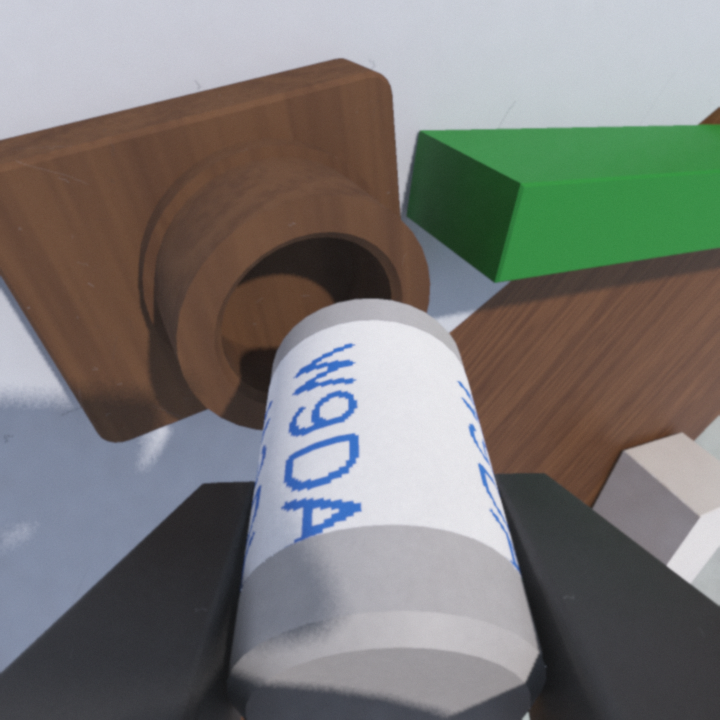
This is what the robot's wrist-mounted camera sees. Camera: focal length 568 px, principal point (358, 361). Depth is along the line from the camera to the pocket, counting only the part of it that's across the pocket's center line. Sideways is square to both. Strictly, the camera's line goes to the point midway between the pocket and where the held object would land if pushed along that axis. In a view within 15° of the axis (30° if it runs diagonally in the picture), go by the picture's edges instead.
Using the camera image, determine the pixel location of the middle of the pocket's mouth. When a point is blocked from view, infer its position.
(314, 327)

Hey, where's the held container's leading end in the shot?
(366, 371)

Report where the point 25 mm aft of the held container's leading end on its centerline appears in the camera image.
(374, 490)

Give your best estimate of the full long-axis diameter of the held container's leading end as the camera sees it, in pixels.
162

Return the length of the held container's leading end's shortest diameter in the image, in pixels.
125

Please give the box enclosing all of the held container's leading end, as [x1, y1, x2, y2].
[286, 303, 447, 429]

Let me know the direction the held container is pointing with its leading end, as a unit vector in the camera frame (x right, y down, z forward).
[-0.03, -0.62, 0.79]

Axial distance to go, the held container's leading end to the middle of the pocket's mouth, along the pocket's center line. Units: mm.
12.8 mm

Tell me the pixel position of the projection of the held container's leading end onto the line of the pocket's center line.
(344, 367)

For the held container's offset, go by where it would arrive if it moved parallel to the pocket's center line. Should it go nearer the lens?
Yes

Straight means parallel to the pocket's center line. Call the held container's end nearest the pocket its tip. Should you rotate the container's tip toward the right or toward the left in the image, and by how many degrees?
Toward the left, 21°

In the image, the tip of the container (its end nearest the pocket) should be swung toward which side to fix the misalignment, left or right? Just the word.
left

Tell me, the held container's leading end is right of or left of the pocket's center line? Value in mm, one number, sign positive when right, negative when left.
2.5

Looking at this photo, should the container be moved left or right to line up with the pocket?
It should be moved left.
